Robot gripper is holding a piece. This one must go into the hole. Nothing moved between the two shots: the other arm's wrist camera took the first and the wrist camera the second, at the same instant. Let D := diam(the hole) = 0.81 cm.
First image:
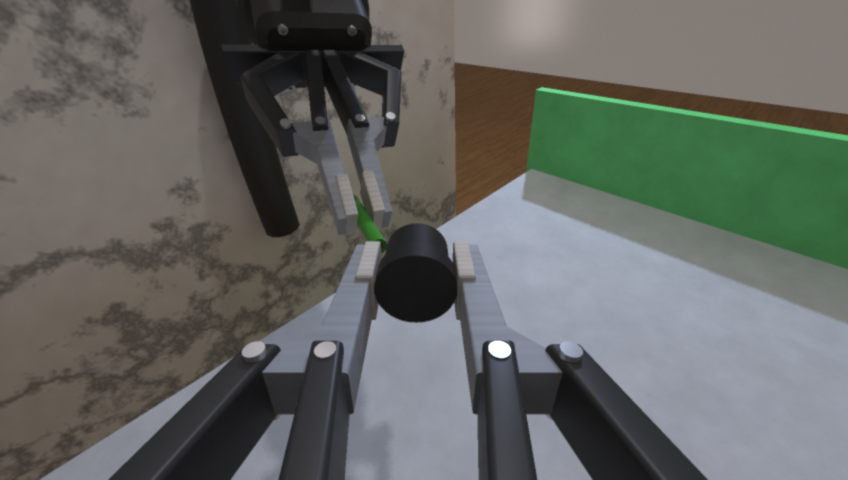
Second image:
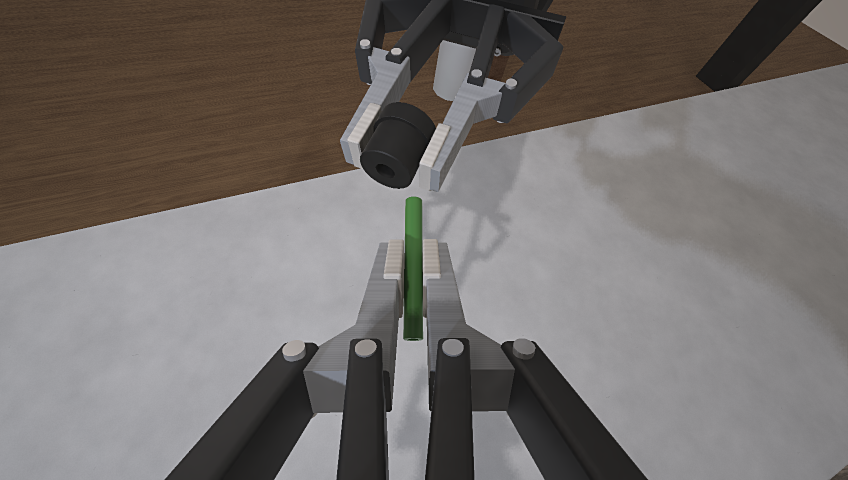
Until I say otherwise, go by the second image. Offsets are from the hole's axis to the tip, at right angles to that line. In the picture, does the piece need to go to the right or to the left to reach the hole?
It needs to go to the left.

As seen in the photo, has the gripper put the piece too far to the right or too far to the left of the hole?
It has put it too far to the right.

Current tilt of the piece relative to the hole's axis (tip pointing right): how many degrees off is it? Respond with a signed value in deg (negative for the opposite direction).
-20.8

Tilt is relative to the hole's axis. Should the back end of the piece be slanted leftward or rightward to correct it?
It should be slanted leftward.
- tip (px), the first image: (379, 246)
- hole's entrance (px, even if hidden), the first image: (417, 250)
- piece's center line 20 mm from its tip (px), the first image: (366, 225)
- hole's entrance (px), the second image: (385, 171)
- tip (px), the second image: (413, 201)
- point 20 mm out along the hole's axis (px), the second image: (362, 213)
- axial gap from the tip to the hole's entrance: 7.0 mm
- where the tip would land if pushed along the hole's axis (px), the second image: (420, 186)
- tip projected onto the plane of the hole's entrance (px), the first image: (376, 256)
